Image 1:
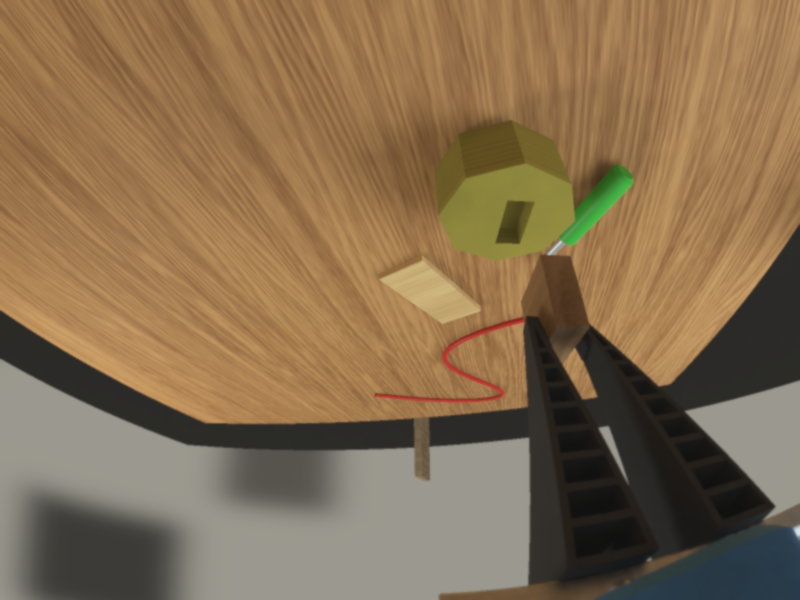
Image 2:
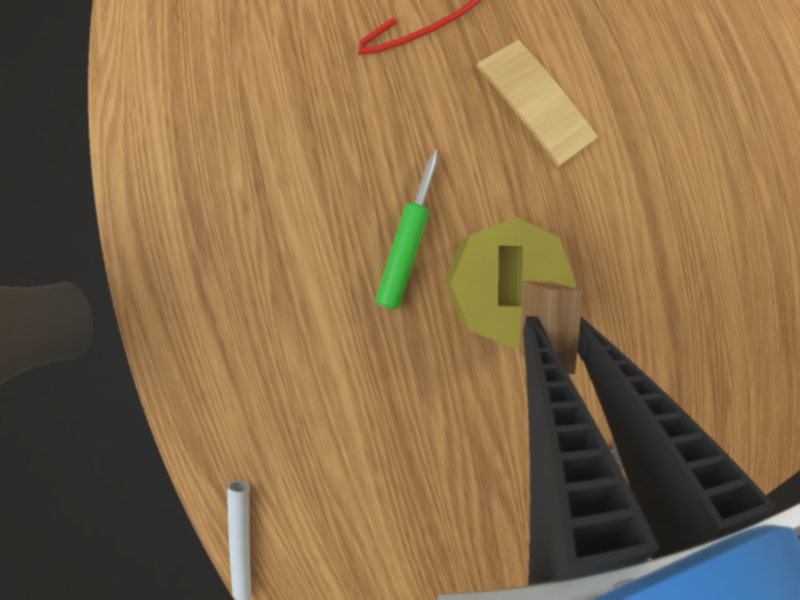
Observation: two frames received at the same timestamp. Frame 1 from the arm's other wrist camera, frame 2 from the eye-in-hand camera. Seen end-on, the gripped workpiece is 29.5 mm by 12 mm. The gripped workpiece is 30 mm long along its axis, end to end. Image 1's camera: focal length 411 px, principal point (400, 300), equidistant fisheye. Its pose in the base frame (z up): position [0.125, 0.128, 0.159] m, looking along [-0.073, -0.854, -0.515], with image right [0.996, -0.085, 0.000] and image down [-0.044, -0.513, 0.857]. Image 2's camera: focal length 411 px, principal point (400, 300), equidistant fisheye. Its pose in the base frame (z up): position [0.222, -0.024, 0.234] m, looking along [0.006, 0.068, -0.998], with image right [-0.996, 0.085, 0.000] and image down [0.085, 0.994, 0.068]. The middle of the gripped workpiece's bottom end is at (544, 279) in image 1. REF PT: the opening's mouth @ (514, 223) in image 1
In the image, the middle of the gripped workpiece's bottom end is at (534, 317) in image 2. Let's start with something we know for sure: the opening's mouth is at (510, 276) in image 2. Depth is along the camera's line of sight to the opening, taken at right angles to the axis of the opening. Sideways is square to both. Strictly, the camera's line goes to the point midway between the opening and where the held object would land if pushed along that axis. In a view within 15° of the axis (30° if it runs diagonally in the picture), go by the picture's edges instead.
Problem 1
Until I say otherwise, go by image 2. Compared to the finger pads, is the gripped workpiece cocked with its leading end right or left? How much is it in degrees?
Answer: Left, 1°
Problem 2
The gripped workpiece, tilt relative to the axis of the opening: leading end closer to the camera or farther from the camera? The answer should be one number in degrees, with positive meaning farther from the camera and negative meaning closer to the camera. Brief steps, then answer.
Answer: Leading end at (534, 317)
30 mm back along its center line: (563, 333)
If it were straight, that would be at (562, 327)
The difference has a component of 2.6 px farther from the camera
At about 2.66 px/mm, that's 2.6 / 2.66 = 1.0 mm
Its tail end leans asin(1.0 / 30) = 2° that way, so its leading end points closer to the camera
=> -2
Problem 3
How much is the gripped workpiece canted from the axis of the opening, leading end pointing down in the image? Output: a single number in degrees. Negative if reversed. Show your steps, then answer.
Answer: Leading end at (534, 317)
30 mm back along its center line: (563, 333)
If it were straight, that would be at (562, 327)
The difference has a component of 5.8 px down in the image
At about 2.98 px/mm, that's 5.8 / 2.98 = 1.9 mm
Its tail end leans asin(1.9 / 30) = 4° that way, so its leading end points up in the image
=> -4
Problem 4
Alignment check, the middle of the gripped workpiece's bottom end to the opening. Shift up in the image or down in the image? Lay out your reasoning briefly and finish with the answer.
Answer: Leading end at (534, 317), opening at (510, 276)
Gap along the axis ≈ 42.9 mm
Pushed straight in, it lands at (507, 308)
Its miss has a component of 32.2 px down in the image
Scale that way ≈ 1.98 px/mm
Offset = 32.2 / 1.98 = 16.3 mm
=> Up
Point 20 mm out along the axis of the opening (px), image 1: (521, 257)
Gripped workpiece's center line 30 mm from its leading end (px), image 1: (558, 348)
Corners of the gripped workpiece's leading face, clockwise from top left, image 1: (539, 253), (570, 255), (547, 301), (520, 301)
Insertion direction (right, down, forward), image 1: [0.00, -0.86, 0.51]
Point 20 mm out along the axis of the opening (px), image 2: (522, 276)
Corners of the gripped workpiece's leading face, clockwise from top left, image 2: (522, 281), (549, 281), (545, 352), (518, 353)
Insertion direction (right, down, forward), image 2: [0.00, -0.07, 1.00]
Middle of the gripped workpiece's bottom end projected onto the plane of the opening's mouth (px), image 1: (524, 199)
